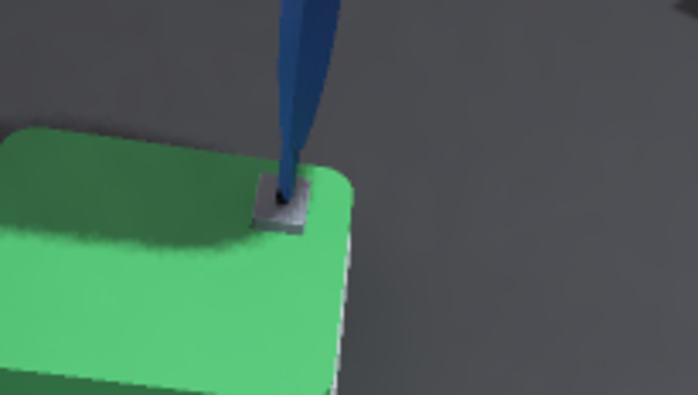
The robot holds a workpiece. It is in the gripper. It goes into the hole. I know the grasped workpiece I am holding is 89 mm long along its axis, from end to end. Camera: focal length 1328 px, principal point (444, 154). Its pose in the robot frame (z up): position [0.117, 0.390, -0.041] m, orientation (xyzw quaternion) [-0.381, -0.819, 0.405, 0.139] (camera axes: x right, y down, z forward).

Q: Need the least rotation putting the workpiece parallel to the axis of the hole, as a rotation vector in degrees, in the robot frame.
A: [4, -5, 2]

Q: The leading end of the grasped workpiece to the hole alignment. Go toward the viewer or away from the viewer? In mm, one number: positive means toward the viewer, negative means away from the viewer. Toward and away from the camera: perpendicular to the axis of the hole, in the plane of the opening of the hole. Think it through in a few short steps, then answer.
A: Tip at (286, 191), hole at (282, 196)
Gap along the axis ≈ 0.5 mm
Pushed straight in, it lands at (285, 193)
Its miss has a component of 3.8 px away from the viewer
Scale that way ≈ 3.37 px/mm
Offset = 3.8 / 3.37 = 1.1 mm
Final answer: 1.1

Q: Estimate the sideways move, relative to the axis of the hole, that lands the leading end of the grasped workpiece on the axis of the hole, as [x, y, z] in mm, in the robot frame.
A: [1.2, 0.4, 0.1]

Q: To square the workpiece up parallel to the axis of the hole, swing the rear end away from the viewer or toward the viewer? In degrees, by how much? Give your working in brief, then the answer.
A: Tip at (286, 191)
30 mm back along its center line: (299, 83)
If it were straight, that would be at (302, 71)
The difference has a component of 11.7 px toward the viewer
At about 3.27 px/mm, that's 11.7 / 3.27 = 3.6 mm
Its rear end leans asin(3.6 / 30) = 7° that way, so its tip points away from the viewer
Final answer: Away, 7°
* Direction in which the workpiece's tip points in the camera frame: [-0.17, 0.68, 0.72]
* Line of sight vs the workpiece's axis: 41°
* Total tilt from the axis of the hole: 7°
